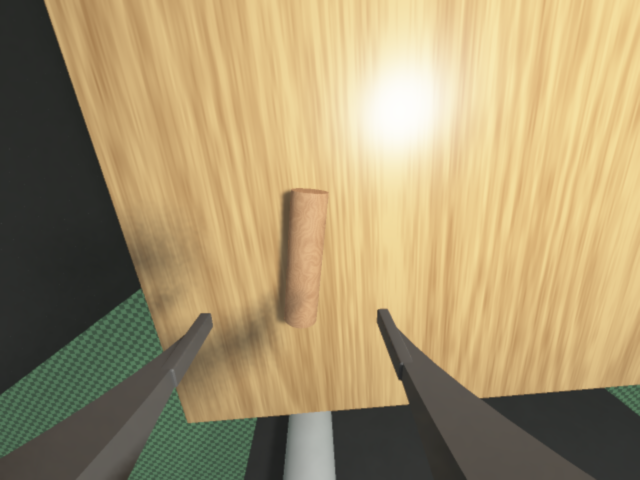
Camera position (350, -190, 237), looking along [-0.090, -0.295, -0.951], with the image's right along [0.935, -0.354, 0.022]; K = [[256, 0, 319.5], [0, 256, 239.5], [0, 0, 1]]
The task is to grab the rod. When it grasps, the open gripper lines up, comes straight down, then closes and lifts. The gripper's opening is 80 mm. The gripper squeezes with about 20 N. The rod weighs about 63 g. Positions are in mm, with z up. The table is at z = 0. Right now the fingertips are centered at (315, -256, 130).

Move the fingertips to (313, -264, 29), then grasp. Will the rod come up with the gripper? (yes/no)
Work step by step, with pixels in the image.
Open fingertips: (258, 257) and (350, 255)
Their height above the table: 29 mm
Way in: clear.
The fingers overlap it by 4 mm from their tips.
They meet a corner or a slope.
That's too steep for friction to hold.
Answer: no

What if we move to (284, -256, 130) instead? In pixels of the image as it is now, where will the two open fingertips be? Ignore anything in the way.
(156, 339) and (317, 335)

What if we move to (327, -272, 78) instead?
(266, 286) and (382, 283)
